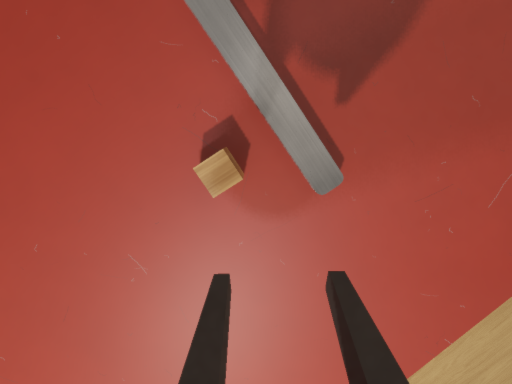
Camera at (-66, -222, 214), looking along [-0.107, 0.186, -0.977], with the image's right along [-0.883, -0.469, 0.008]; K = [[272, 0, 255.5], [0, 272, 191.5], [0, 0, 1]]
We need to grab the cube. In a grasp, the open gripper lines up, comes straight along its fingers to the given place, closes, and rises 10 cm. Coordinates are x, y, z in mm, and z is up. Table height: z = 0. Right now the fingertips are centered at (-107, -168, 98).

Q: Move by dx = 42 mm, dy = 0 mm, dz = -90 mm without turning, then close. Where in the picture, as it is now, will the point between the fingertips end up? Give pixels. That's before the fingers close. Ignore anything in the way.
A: (221, 195)

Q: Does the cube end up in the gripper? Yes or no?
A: No

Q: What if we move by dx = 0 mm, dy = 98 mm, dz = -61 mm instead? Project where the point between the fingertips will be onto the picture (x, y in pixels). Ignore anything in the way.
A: (208, 341)

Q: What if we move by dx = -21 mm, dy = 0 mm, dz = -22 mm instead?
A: (308, 275)

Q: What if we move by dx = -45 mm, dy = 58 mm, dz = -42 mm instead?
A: (290, 344)

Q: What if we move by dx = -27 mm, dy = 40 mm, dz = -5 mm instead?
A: (286, 357)

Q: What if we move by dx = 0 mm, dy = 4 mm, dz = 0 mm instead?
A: (274, 287)

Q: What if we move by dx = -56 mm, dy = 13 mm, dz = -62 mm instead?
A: (329, 281)

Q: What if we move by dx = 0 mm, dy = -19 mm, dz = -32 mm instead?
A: (289, 223)

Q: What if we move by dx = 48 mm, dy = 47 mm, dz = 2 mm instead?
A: (142, 318)
